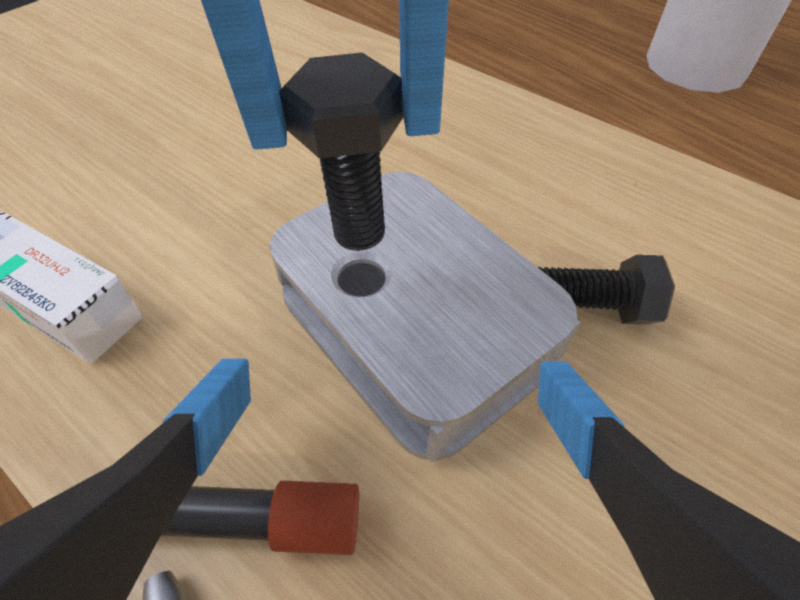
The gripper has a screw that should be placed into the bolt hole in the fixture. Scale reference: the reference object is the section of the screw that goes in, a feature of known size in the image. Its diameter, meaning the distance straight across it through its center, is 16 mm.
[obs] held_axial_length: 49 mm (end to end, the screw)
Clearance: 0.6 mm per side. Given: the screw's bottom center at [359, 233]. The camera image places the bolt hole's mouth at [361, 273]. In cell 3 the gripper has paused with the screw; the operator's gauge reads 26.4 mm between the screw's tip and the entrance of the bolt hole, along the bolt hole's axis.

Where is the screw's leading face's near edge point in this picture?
[361, 250]

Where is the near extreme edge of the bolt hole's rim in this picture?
[362, 292]

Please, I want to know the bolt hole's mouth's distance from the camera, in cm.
18.3 cm

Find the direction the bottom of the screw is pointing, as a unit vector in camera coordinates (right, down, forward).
[0.03, 0.61, 0.79]

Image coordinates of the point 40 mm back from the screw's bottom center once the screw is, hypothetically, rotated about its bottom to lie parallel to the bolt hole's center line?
[351, 114]

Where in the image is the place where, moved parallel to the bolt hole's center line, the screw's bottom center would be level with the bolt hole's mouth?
[363, 287]

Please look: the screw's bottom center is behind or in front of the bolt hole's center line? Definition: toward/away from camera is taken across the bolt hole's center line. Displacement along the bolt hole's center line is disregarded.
in front

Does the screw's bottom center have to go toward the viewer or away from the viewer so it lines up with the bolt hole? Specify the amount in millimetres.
away, 6 mm

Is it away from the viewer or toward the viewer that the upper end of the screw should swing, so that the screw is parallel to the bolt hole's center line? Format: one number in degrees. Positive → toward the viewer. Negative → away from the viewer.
0

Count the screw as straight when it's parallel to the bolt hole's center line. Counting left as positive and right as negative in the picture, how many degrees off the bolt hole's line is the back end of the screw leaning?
2°
